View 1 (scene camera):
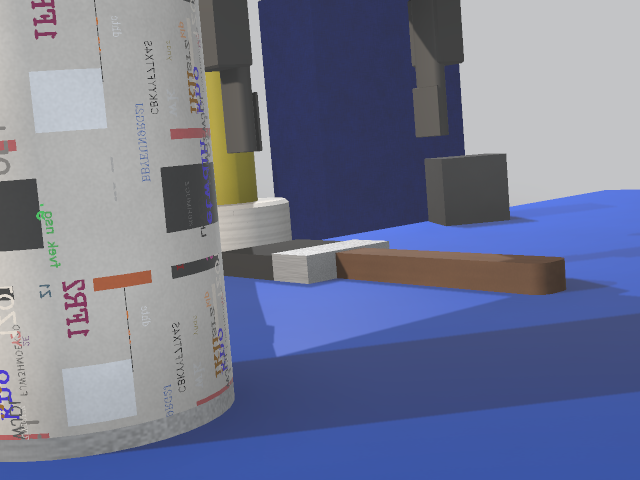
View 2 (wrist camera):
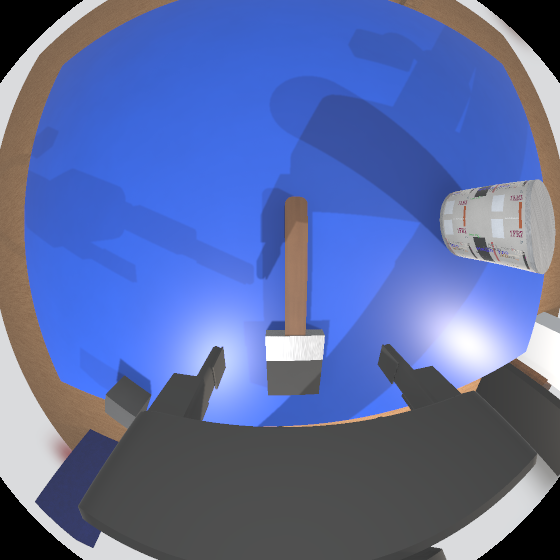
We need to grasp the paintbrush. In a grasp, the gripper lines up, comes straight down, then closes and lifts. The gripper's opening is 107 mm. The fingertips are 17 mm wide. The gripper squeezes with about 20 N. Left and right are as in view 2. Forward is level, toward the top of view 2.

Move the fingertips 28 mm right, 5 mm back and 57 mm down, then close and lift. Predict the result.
A finger hits the paintbrush on the way in.

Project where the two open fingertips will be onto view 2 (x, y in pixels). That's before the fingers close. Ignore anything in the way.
(270, 329) and (380, 326)

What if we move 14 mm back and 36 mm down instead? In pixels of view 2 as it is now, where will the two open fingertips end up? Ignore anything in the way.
(236, 348) and (360, 347)

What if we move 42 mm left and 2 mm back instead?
(170, 355) and (322, 362)

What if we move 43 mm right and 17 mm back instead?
(289, 378) and (420, 365)
